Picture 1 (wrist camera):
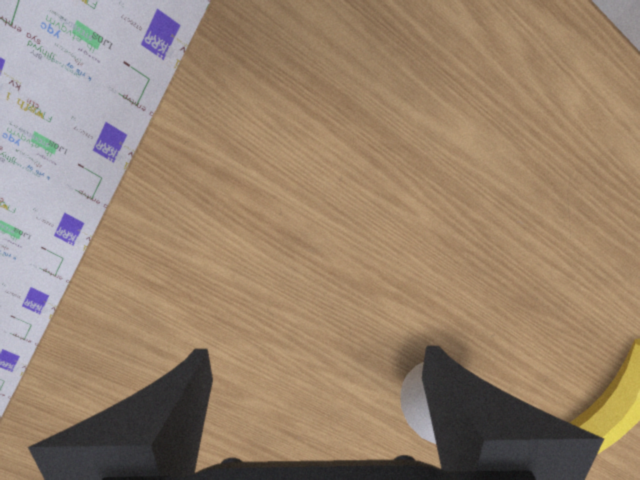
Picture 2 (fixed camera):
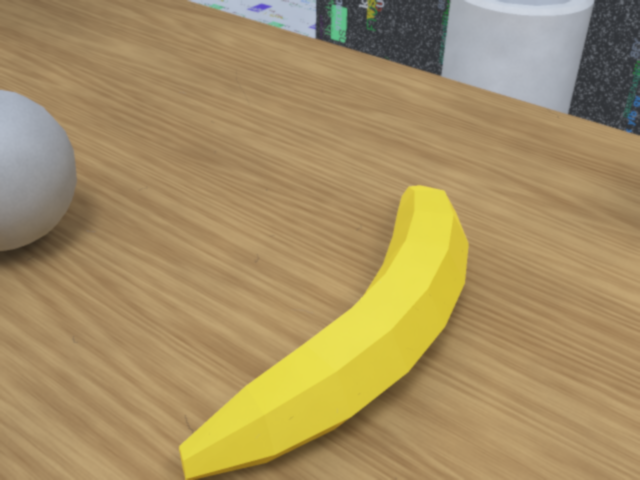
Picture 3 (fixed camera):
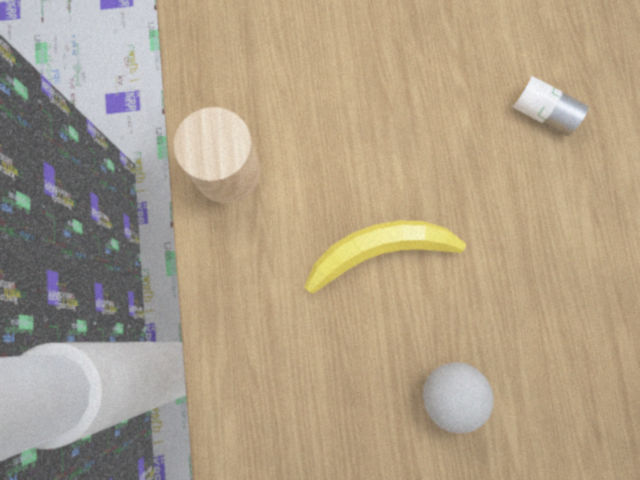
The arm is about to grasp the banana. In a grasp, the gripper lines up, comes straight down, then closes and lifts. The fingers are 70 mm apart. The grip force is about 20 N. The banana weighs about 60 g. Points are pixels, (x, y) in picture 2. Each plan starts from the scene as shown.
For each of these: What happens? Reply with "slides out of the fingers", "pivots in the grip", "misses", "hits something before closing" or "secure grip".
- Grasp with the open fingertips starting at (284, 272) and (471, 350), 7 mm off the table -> secure grip
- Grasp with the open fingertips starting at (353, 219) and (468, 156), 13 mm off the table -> slides out of the fingers
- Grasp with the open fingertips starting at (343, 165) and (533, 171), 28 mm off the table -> misses
